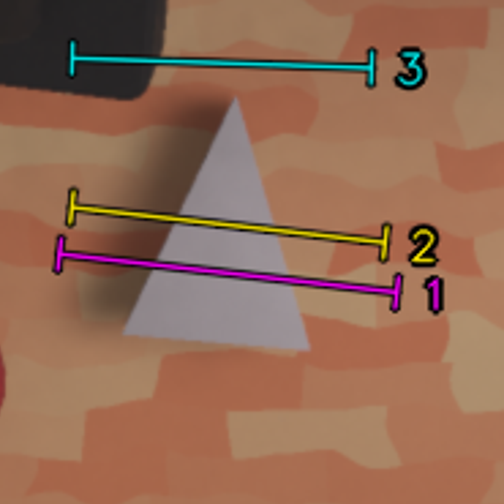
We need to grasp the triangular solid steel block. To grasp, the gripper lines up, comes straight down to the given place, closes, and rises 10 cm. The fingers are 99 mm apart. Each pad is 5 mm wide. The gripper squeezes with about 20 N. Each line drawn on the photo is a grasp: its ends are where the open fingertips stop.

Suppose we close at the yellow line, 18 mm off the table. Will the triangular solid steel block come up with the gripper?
Yes.
